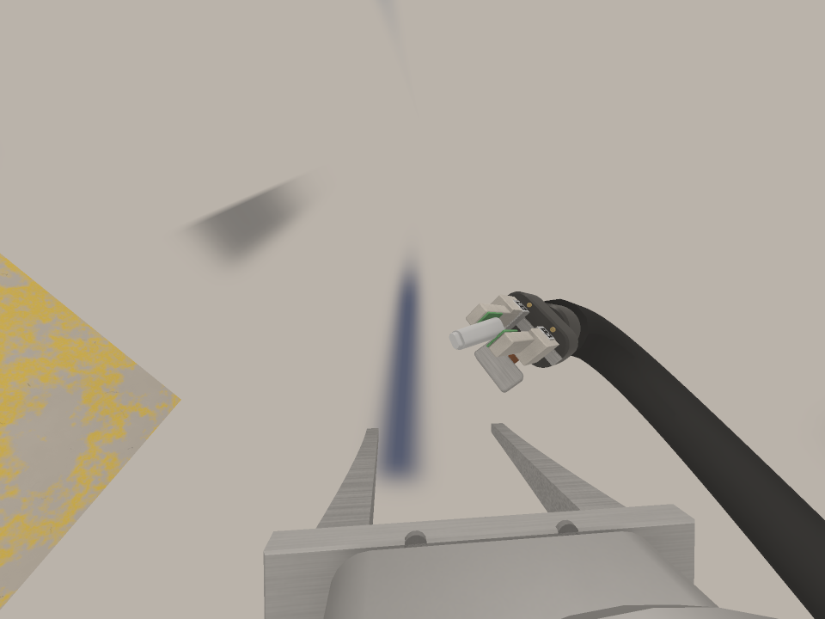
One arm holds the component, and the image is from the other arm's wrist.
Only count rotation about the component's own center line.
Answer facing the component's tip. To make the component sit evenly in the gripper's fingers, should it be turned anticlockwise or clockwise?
Anticlockwise
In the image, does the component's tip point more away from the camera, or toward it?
Toward
